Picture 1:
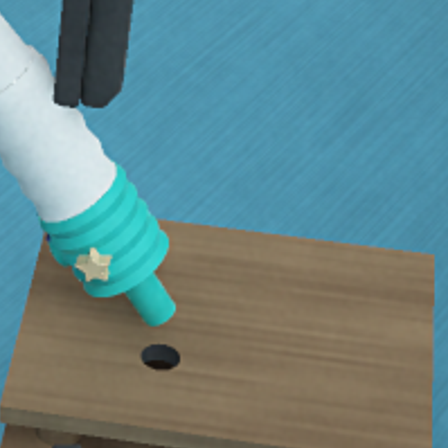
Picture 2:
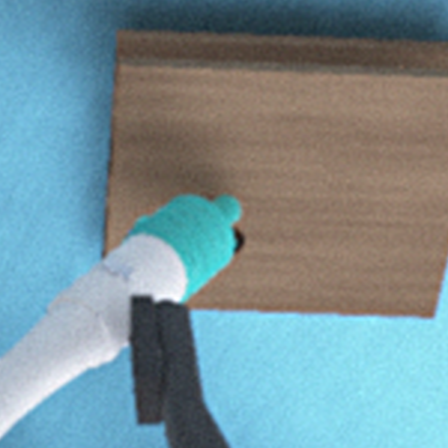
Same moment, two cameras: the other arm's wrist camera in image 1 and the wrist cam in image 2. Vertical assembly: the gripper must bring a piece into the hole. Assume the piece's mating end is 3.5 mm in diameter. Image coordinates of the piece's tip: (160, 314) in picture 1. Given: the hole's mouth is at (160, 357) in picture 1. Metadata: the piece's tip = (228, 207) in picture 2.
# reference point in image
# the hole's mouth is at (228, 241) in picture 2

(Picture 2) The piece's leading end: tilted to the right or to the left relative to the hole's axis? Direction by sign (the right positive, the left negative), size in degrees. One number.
33

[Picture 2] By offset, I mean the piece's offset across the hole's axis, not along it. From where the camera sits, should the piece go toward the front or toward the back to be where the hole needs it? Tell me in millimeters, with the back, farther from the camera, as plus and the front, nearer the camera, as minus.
+5.3 mm

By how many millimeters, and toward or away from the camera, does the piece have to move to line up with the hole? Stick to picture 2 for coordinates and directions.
5.3 mm away from the camera.

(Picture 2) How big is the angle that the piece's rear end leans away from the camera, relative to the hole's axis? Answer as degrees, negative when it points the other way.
-9

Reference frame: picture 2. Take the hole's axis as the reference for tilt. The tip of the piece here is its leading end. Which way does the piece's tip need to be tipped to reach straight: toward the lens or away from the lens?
Toward the lens, by 9°.

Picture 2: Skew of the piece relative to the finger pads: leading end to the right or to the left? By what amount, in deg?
right, 36 degrees
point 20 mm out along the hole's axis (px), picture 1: (182, 196)
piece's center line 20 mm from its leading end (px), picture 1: (61, 168)
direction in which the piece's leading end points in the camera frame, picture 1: [0.55, 0.64, 0.54]
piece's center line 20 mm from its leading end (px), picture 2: (137, 282)
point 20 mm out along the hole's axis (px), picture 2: (243, 338)
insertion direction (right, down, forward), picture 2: [0.02, -0.60, 0.80]
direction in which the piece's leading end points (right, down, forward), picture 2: [0.58, -0.48, 0.66]
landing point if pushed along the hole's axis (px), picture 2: (227, 203)
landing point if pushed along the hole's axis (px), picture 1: (159, 322)
